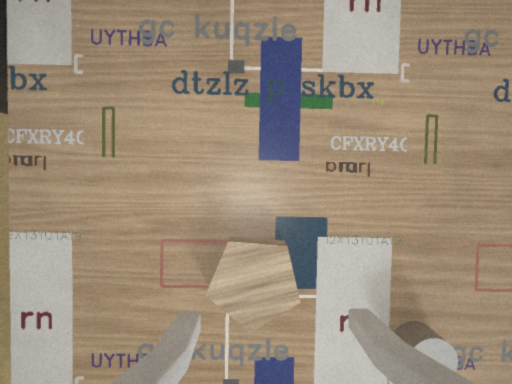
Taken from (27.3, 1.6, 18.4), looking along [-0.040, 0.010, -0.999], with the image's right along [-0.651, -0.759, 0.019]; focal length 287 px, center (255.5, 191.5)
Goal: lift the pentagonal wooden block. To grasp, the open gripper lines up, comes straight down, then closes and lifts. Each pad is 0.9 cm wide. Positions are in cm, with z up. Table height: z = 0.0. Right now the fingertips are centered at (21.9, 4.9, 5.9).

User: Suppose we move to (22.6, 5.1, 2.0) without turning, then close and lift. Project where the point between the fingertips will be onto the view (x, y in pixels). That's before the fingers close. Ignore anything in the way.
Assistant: (259, 282)

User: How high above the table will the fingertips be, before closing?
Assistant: 2.0 cm

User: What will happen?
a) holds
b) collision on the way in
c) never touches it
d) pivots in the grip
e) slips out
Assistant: c

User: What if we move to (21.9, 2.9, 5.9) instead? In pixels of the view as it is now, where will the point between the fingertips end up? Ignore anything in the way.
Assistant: (308, 292)

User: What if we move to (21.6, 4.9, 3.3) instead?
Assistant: (274, 301)
